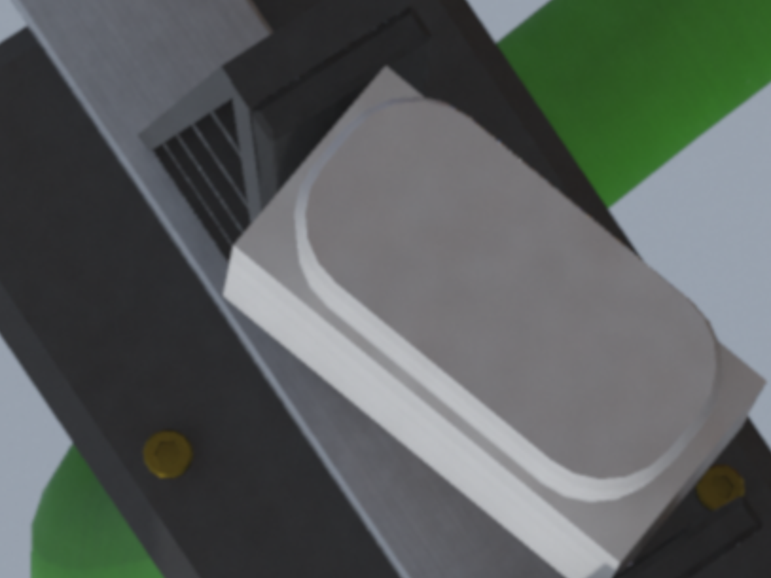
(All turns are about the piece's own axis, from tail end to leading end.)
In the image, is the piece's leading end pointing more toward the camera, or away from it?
Toward
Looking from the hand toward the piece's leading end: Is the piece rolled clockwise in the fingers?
Yes
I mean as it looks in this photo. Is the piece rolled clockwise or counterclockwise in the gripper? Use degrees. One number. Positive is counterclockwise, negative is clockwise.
+16.6
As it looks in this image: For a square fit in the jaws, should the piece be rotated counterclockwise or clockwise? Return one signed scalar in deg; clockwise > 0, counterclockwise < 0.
+16.6
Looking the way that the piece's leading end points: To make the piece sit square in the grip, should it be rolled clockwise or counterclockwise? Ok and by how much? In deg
16.6° counterclockwise
